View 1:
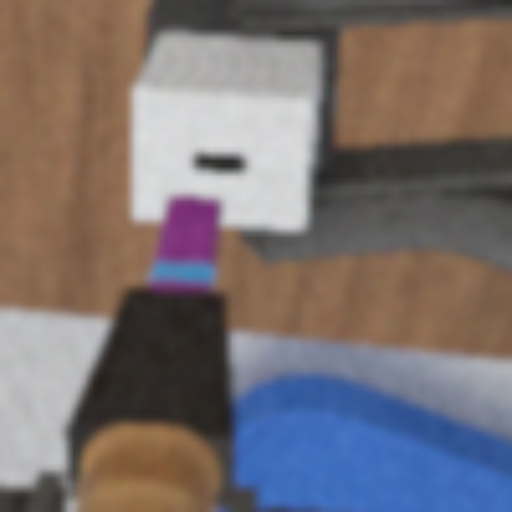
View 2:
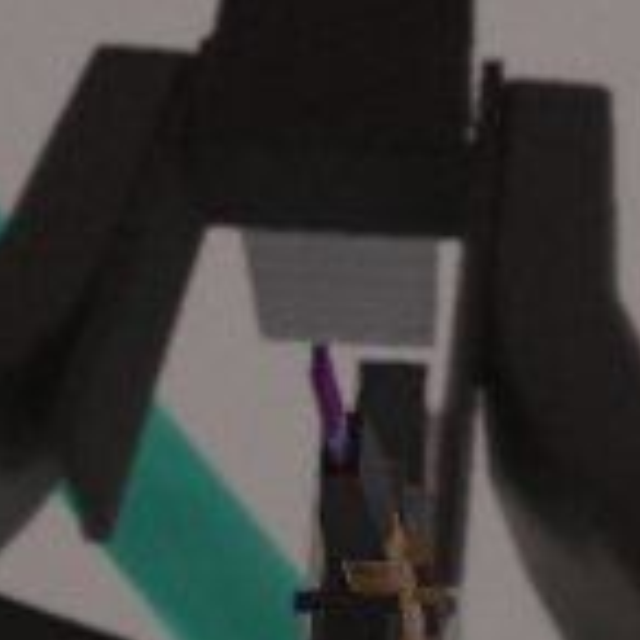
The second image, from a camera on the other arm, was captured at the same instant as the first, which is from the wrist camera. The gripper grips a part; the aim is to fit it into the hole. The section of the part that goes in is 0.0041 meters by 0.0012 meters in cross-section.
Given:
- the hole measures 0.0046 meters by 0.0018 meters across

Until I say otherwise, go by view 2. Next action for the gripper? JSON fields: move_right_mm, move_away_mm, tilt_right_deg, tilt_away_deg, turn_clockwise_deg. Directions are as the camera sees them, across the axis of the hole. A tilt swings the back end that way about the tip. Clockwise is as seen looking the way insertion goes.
{"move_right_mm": 3.5, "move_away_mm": -0.6, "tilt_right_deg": -4, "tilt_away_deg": 3, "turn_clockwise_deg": 0}
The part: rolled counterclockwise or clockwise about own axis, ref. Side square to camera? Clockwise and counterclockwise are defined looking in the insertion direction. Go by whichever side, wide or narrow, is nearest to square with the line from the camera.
counterclockwise
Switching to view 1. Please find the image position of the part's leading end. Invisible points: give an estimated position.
x=195, y=202
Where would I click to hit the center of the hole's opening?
x=219, y=163
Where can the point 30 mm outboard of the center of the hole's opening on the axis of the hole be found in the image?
x=167, y=344
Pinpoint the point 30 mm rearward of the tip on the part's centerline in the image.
x=151, y=468
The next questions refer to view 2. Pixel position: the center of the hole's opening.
x=355, y=256
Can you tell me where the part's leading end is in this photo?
x=317, y=359
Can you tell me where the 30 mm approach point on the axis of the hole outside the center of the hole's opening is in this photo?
x=368, y=439
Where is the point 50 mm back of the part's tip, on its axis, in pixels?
x=384, y=589
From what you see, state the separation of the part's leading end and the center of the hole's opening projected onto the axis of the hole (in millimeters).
16 mm
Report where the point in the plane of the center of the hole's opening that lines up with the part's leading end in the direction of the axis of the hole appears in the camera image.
x=304, y=253
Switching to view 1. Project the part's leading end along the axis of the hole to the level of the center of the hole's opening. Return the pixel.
x=219, y=123
